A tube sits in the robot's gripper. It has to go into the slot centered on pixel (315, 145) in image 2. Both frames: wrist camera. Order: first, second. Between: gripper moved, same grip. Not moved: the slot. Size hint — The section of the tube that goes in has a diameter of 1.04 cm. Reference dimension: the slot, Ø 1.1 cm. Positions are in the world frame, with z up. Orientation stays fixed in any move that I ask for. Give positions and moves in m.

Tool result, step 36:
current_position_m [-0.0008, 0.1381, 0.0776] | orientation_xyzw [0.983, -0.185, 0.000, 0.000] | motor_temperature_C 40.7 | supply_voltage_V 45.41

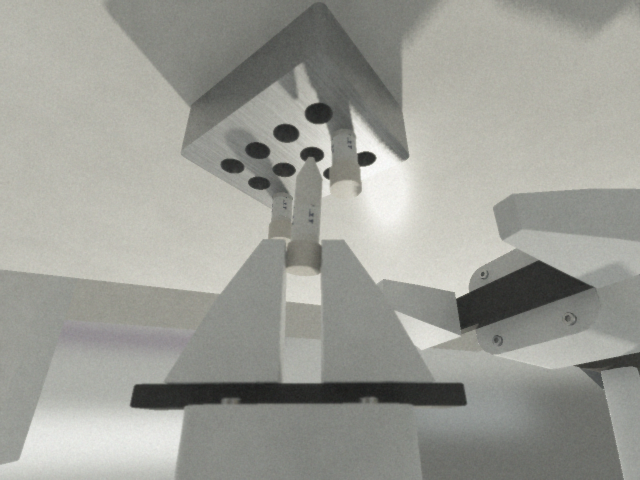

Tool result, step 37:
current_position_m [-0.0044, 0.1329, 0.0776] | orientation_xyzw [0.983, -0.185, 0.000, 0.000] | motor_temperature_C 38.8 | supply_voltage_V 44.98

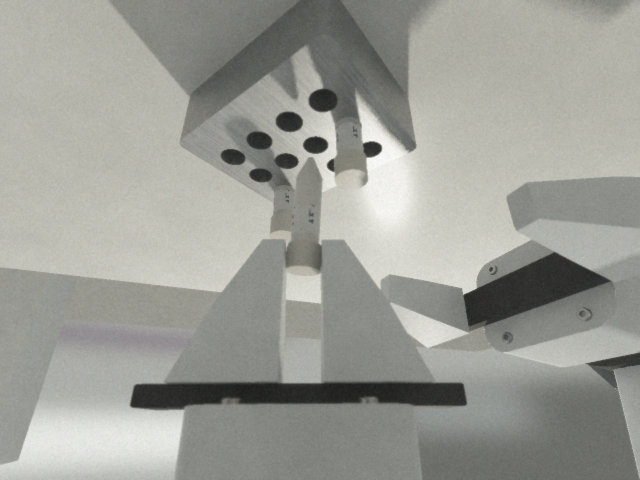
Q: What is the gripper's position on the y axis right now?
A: 0.1329

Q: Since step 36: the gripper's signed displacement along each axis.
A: [-0.0036, -0.0052, 0.0000]

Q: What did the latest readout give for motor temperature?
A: 38.8 C

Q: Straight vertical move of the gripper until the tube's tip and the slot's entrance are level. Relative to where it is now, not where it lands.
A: [0.0000, 0.0000, -0.0118]

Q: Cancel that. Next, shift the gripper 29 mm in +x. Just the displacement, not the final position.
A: [0.0290, 0.0000, 0.0000]
